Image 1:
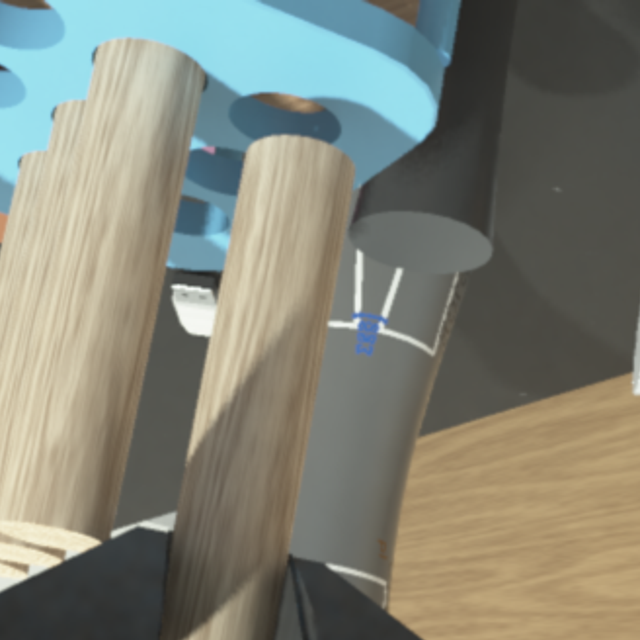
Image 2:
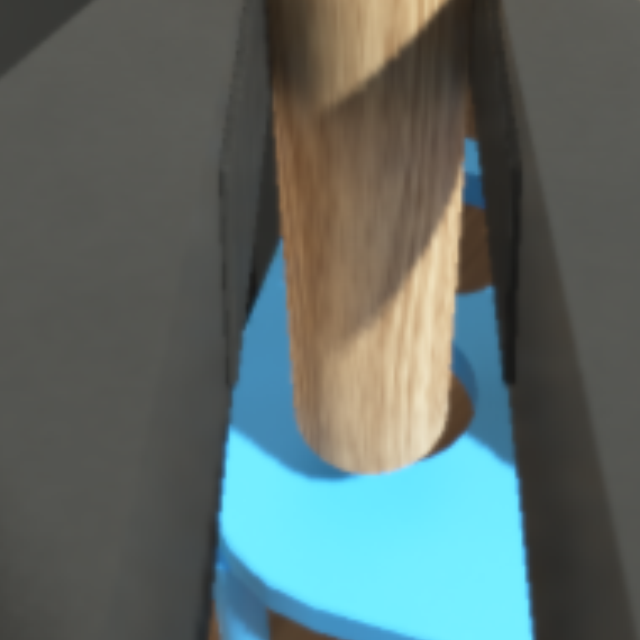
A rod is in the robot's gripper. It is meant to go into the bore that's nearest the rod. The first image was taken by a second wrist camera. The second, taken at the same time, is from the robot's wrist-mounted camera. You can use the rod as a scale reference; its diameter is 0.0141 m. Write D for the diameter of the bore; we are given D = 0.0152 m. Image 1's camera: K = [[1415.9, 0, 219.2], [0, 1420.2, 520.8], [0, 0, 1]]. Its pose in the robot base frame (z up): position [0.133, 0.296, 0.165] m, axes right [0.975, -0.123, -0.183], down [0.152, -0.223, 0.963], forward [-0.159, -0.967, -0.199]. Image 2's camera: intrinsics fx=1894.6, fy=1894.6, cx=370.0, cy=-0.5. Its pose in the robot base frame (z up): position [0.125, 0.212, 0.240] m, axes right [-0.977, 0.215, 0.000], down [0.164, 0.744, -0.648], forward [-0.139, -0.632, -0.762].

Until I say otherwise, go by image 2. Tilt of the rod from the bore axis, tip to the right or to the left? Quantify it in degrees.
0 degrees
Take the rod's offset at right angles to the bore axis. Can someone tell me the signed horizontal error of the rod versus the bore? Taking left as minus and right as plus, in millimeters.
-2.7 mm
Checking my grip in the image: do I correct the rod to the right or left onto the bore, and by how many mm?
Right, 2.7 mm
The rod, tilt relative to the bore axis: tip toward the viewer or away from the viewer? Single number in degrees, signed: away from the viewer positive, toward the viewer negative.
1
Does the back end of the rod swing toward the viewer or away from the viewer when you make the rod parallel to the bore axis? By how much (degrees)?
away, 1 degree
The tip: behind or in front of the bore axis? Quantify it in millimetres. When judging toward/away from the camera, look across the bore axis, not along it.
in front, 5.6 mm
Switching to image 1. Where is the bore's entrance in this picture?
(284, 122)
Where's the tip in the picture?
(300, 163)
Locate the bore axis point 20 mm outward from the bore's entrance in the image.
(257, 263)
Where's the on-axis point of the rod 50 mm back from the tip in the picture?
(230, 543)
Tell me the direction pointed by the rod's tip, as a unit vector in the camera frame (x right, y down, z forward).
[0.18, -0.96, 0.22]
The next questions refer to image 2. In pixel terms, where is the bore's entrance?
(399, 391)
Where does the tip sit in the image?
(370, 403)
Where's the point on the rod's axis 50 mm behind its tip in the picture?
(370, 72)
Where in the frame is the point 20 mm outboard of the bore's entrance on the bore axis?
(401, 280)
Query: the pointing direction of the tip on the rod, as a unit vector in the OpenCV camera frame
[0.00, 0.63, 0.77]
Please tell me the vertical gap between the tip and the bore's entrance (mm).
8.0 mm
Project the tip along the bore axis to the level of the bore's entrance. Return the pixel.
(370, 444)
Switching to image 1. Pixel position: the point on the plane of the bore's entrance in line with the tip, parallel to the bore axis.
(311, 106)
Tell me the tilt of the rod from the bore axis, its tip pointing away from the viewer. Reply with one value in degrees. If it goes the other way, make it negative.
1
